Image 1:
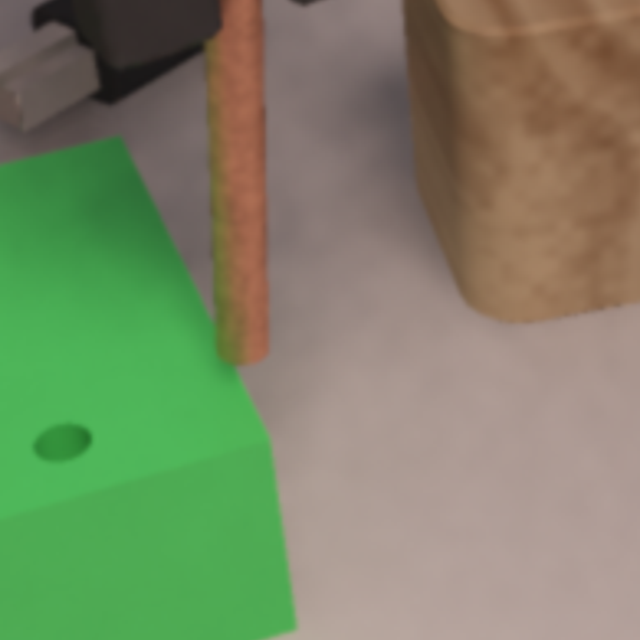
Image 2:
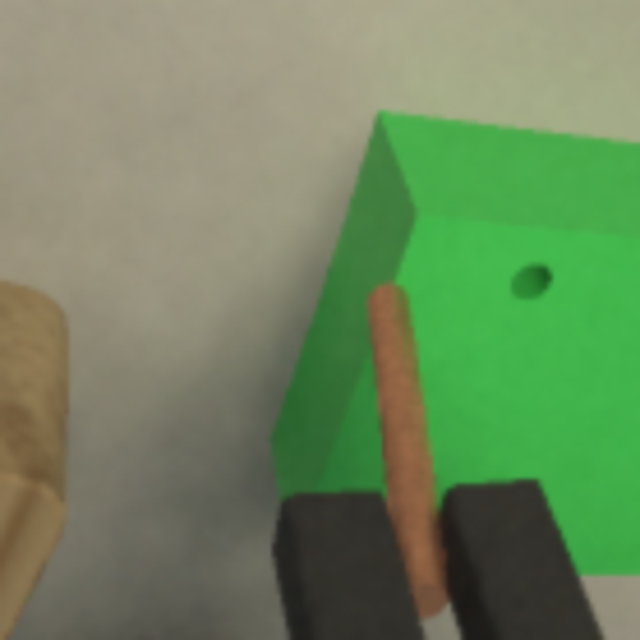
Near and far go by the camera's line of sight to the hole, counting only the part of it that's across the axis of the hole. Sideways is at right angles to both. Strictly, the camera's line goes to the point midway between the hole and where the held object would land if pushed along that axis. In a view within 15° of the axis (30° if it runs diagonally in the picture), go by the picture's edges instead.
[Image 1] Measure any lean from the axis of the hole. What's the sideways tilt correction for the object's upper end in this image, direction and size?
Left, 6°

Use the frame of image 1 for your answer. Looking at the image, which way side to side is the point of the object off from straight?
Left

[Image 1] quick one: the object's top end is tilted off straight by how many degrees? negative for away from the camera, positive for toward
-2°

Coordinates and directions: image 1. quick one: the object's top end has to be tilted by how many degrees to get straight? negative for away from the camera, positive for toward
+2°

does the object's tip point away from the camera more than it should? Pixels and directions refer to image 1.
no

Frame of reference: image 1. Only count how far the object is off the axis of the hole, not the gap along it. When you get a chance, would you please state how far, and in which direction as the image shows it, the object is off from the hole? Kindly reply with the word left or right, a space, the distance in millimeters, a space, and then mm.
right 19.4 mm

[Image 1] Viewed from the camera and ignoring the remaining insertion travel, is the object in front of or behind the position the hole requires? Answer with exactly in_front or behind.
behind
